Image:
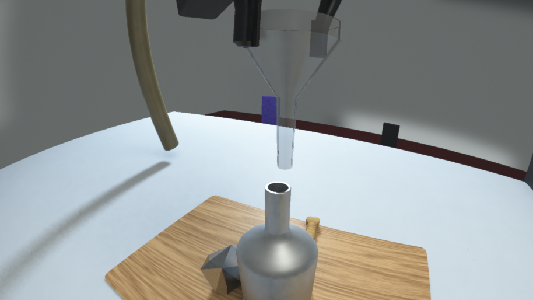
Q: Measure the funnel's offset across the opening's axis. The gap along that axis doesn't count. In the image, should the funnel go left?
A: Yes
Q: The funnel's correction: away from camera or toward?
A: Toward the camera.
